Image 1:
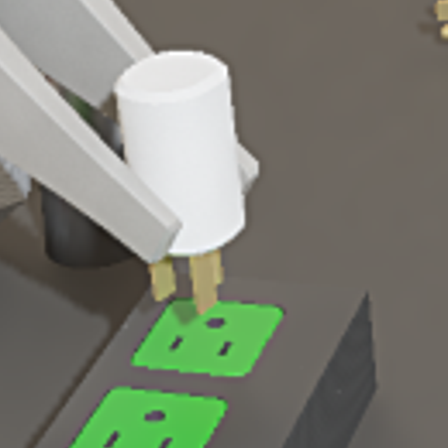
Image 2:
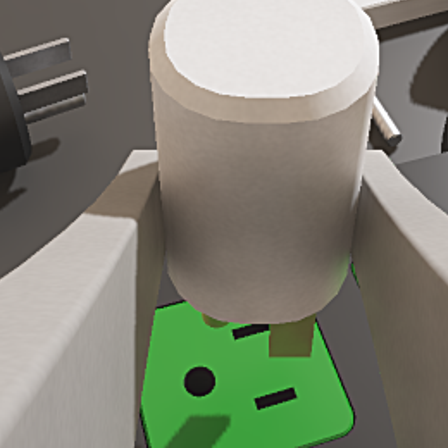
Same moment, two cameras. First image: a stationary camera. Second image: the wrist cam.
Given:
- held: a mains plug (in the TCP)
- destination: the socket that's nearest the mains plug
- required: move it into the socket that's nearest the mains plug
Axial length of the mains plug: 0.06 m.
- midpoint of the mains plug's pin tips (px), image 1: (198, 292)
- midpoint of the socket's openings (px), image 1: (207, 335)
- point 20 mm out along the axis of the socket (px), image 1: (198, 265)
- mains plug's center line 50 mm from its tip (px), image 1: (174, 108)
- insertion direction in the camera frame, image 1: [0.16, 0.88, 0.45]
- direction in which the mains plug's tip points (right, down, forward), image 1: [0.16, 0.88, 0.45]
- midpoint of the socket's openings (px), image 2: (234, 371)
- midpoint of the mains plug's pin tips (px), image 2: (254, 316)
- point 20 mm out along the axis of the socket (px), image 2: (234, 306)
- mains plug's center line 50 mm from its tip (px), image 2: (262, 91)
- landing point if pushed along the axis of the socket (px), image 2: (253, 361)
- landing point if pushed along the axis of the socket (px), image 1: (205, 342)
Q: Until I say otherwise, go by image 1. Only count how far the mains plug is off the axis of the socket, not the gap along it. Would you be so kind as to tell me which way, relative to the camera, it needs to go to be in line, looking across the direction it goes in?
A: Away from the camera
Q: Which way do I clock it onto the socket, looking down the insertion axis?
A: Counterclockwise
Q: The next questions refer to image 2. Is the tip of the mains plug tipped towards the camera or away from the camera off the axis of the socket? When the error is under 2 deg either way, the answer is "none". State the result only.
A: none
